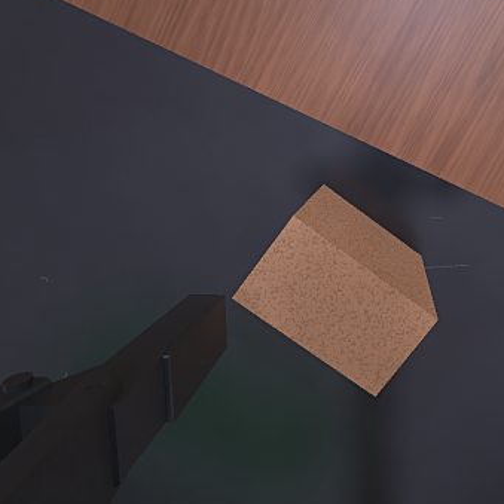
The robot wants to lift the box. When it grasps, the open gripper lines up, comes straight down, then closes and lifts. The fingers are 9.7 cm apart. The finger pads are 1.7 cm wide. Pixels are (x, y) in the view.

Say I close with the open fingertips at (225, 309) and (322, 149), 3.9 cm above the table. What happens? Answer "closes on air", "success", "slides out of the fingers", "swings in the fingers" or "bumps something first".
success
